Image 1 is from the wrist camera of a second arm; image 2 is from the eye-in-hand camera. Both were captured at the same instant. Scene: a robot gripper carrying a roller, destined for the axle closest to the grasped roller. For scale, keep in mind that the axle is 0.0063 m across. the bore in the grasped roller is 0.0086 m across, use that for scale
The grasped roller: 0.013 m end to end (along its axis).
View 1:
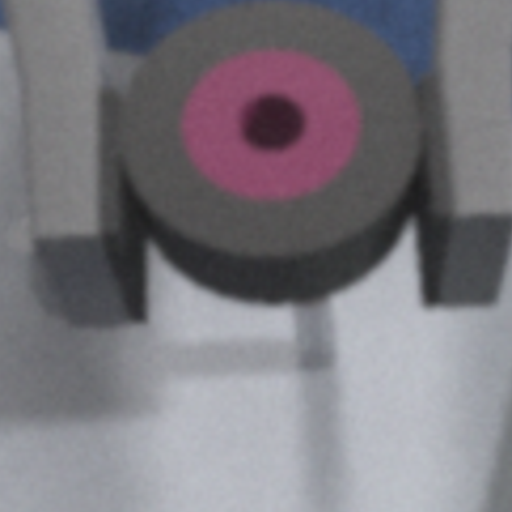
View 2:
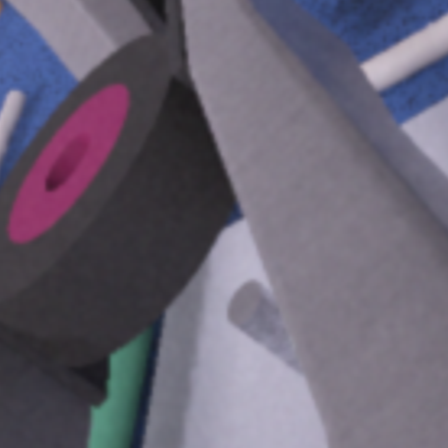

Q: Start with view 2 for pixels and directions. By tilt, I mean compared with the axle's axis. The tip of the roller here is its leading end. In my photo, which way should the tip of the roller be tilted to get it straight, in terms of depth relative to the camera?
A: Away from the camera
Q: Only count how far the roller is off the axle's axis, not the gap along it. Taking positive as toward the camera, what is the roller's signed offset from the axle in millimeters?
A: +5.1 mm
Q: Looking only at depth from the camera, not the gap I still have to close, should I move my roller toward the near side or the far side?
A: Toward the far side.
